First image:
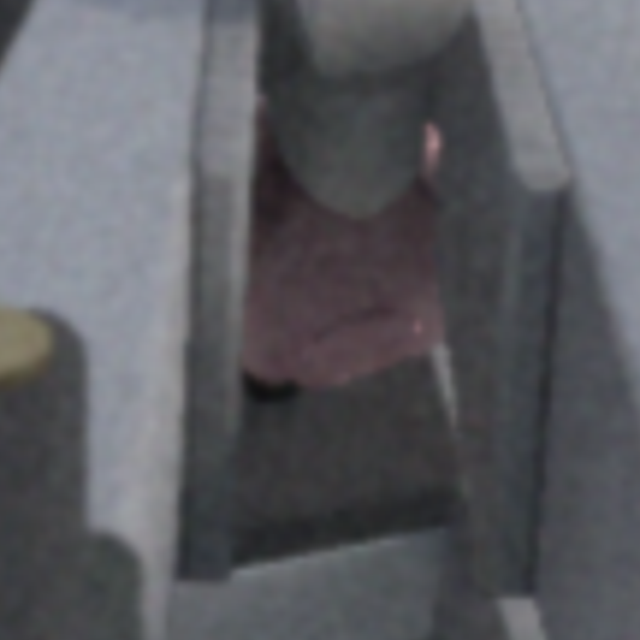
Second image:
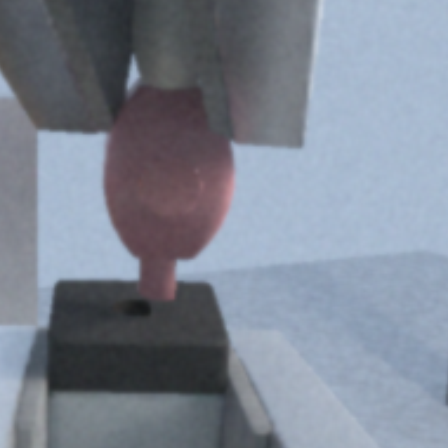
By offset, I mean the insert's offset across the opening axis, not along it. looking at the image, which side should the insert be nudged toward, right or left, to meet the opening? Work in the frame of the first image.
left
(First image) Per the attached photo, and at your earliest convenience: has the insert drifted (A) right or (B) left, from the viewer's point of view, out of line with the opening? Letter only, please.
A
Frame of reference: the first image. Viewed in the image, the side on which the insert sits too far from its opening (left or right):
Right
